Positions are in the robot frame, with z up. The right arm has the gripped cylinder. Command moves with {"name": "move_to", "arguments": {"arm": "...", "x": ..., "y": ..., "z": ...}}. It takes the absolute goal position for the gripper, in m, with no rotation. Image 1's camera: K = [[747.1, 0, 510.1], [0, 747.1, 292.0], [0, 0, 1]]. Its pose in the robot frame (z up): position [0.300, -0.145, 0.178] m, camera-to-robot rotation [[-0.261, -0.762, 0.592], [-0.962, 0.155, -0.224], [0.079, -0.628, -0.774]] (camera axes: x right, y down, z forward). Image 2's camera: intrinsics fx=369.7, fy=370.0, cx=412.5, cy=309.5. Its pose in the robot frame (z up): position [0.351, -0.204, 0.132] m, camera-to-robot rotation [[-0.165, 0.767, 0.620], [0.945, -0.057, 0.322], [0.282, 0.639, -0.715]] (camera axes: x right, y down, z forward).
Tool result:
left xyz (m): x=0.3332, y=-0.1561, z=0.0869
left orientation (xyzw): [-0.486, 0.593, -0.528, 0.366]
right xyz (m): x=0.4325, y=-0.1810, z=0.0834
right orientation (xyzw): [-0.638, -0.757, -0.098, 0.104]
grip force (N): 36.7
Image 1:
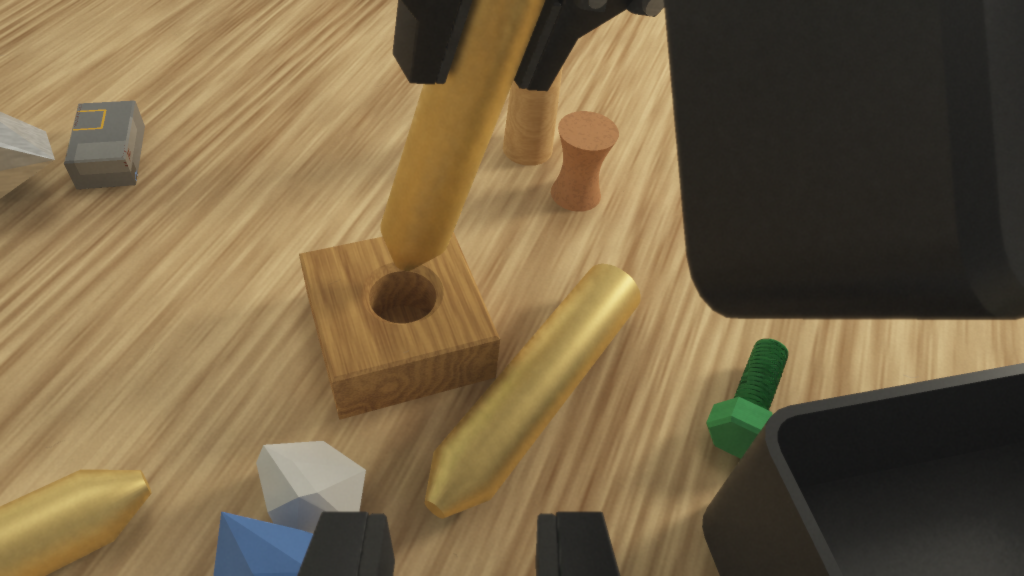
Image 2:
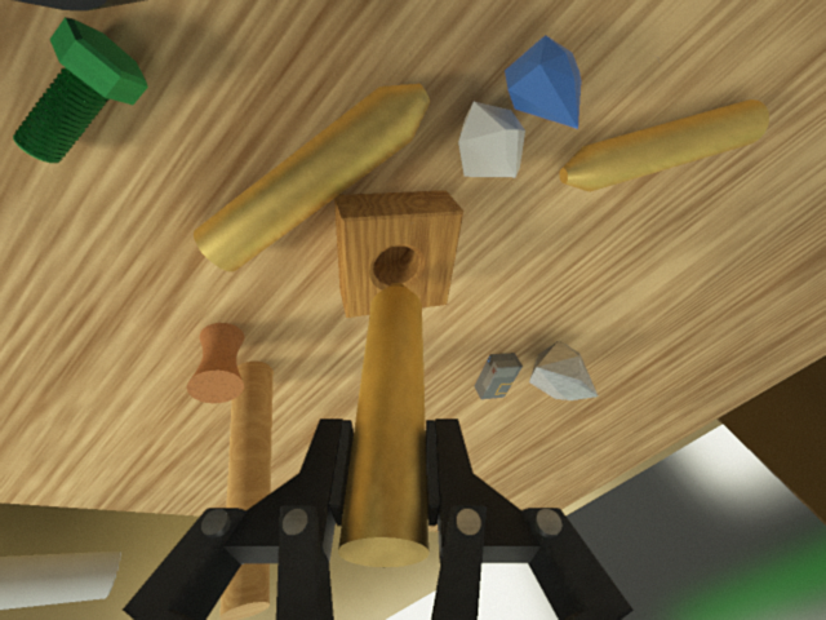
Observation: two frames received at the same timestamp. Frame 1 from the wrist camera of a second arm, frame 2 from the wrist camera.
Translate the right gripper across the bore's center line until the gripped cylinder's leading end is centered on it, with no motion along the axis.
{"name": "move_to", "arguments": {"arm": "right", "x": 0.4285, "y": -0.1795, "z": 0.0834}}
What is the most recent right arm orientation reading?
[-0.638, -0.757, -0.098, 0.104]
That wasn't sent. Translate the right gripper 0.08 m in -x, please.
{"name": "move_to", "arguments": {"arm": "right", "x": 0.3525, "y": -0.1810, "z": 0.0834}}
